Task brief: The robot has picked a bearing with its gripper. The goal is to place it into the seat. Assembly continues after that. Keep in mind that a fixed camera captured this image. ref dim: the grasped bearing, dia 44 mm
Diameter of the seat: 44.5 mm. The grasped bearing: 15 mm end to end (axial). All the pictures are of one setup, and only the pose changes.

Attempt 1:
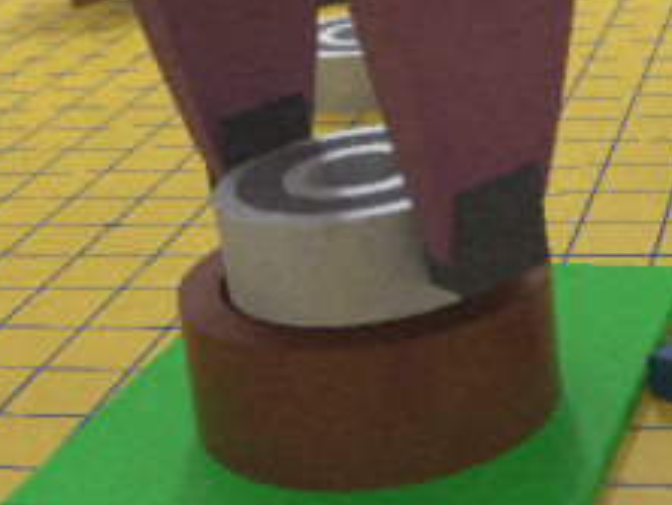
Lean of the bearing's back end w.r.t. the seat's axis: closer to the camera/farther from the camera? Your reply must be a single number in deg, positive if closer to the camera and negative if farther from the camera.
-1.4
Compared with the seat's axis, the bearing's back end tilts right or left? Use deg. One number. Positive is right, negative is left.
-2.6
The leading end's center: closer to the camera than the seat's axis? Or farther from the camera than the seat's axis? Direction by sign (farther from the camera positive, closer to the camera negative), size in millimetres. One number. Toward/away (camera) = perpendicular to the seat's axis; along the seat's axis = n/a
-5

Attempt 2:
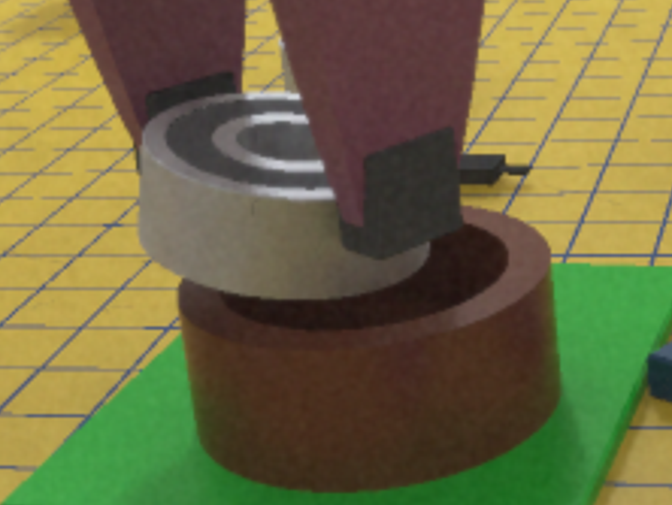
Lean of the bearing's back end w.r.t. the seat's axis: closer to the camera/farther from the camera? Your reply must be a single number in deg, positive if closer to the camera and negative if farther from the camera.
3.7
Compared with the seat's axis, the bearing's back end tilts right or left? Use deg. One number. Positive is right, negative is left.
10.7

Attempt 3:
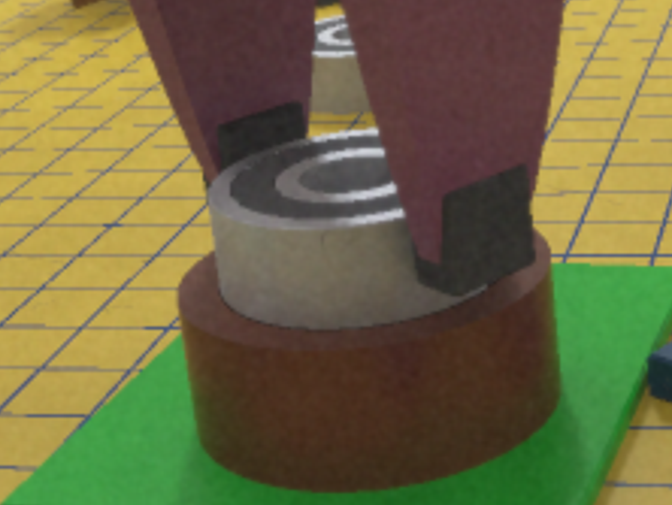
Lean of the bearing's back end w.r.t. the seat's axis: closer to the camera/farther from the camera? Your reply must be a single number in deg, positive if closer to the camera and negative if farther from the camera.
0.0
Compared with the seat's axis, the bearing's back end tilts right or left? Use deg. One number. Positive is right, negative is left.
0.0
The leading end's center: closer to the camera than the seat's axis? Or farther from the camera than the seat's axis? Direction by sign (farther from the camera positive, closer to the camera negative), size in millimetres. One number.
0

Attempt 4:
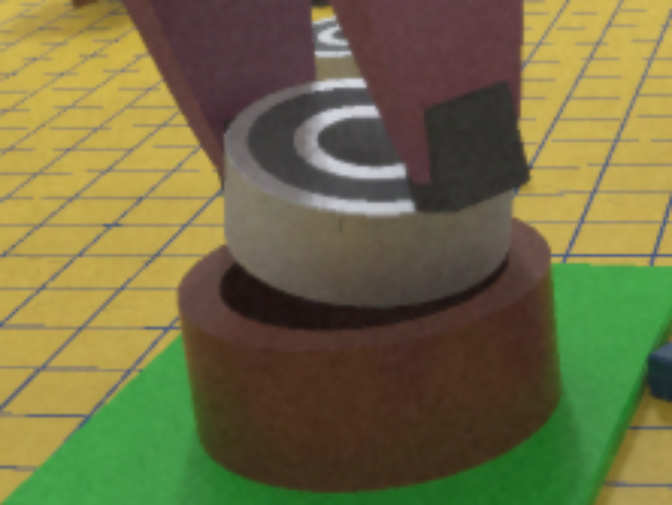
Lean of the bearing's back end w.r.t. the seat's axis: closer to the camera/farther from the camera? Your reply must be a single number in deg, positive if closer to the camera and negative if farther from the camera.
10.1
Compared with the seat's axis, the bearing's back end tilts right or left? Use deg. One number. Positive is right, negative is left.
7.8
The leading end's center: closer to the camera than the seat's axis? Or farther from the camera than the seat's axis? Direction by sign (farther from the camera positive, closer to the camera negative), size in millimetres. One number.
4

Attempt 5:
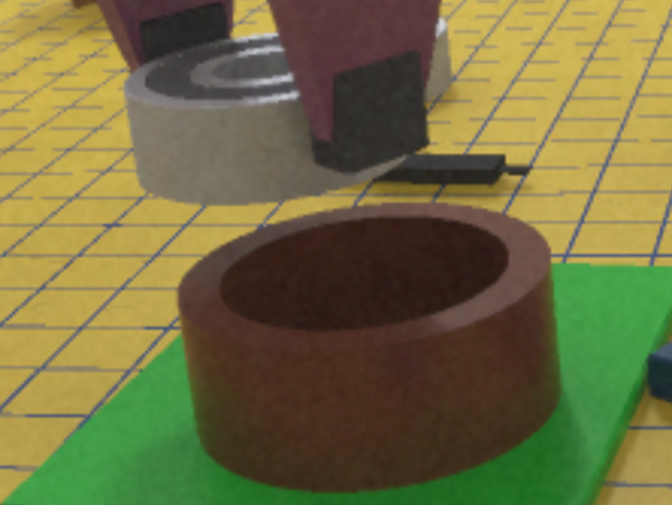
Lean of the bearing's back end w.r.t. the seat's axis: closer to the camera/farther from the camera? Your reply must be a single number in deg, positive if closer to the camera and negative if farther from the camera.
-0.7
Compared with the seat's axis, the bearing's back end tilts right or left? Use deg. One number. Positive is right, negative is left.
-0.2
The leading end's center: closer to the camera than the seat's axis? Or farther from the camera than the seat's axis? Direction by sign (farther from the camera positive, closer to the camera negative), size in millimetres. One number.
18

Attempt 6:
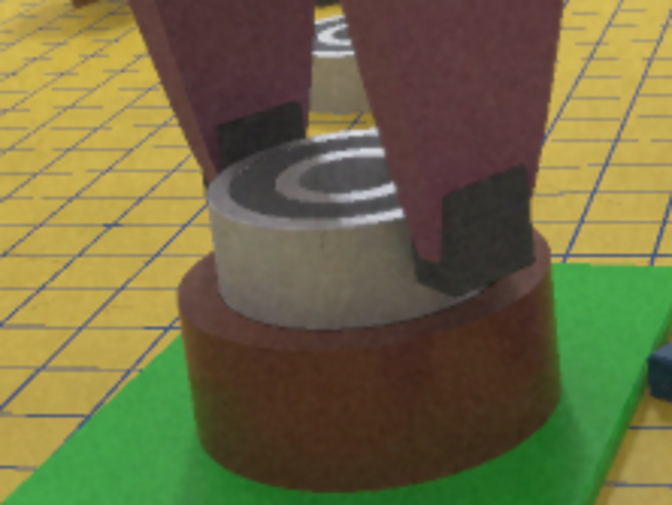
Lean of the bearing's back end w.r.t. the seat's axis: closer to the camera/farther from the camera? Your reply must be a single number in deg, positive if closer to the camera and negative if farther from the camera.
0.0
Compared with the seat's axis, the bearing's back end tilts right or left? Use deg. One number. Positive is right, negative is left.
0.0
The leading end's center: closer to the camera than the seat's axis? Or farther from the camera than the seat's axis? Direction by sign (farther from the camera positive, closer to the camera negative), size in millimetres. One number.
0

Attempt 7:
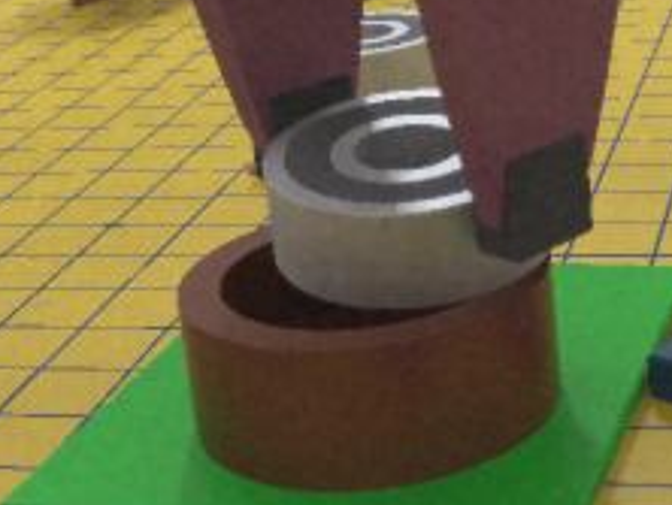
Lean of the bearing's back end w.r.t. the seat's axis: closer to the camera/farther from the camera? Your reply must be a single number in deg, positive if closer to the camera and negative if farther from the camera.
6.9
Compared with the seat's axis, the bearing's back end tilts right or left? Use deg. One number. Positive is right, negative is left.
0.1
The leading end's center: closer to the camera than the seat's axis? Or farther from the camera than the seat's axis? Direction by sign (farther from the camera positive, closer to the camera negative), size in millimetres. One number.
4
